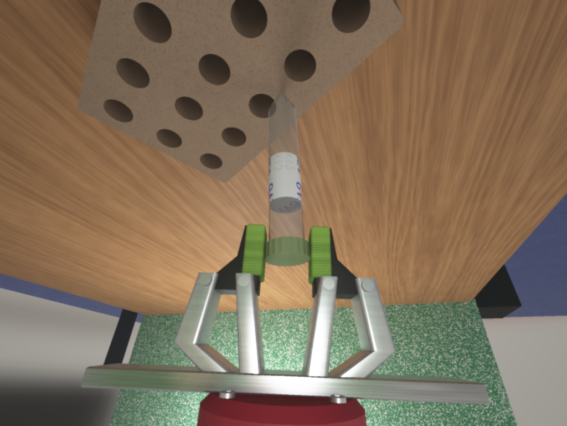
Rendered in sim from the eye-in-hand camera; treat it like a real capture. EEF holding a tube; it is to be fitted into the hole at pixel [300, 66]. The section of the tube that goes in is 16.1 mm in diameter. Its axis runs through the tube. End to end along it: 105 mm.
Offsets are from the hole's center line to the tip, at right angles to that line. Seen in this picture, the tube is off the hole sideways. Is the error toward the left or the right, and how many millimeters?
Toward the left, 10.0 mm

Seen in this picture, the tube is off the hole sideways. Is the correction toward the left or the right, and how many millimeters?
Toward the right, 10.0 mm

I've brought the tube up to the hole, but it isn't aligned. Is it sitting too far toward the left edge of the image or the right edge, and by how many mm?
The left edge, 10.0 mm

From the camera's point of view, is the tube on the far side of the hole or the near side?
The far side

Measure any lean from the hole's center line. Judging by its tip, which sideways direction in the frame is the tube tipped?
Left

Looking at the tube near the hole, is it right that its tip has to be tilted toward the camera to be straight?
No
